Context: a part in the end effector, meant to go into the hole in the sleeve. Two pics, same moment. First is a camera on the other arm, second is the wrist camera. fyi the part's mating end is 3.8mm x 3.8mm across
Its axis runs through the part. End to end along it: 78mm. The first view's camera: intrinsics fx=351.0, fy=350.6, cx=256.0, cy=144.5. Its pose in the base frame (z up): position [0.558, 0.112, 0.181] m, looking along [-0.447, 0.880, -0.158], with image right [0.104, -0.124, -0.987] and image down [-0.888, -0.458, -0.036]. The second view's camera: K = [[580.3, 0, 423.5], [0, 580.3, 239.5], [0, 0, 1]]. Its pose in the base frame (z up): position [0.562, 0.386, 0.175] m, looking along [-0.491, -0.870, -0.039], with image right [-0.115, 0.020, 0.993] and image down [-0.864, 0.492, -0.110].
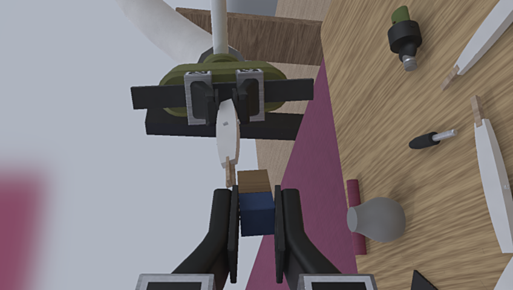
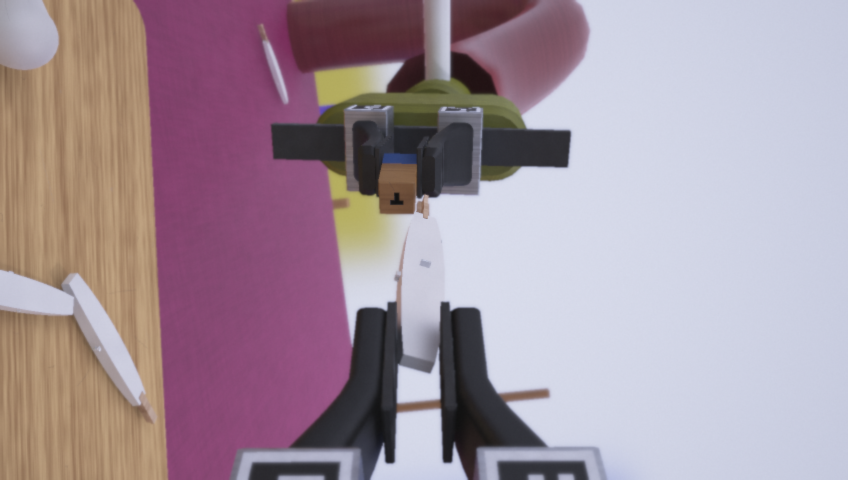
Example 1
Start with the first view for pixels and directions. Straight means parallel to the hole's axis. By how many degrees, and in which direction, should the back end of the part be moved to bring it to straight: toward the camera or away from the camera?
3°, away from the camera
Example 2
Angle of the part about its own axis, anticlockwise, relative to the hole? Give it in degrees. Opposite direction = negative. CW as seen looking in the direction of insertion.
-18
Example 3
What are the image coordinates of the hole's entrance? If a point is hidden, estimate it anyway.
[252, 182]
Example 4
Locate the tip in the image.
[229, 183]
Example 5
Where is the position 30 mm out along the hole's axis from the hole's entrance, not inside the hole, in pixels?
[247, 145]
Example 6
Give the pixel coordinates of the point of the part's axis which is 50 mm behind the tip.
[227, 124]
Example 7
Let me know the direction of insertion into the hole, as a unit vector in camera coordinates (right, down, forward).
[0.09, 0.46, -0.89]
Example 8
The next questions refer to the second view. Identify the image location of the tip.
[424, 200]
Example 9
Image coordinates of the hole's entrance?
[396, 198]
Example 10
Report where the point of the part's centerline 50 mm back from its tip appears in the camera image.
[420, 285]
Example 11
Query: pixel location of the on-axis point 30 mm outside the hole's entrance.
[390, 248]
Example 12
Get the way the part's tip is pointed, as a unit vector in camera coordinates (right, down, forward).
[0.02, -0.45, 0.89]
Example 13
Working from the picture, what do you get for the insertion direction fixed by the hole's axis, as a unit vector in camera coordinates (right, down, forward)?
[0.02, -0.50, 0.87]
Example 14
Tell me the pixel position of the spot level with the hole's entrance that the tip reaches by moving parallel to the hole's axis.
[424, 199]
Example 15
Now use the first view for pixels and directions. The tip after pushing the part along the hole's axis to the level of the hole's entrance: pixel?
[229, 183]
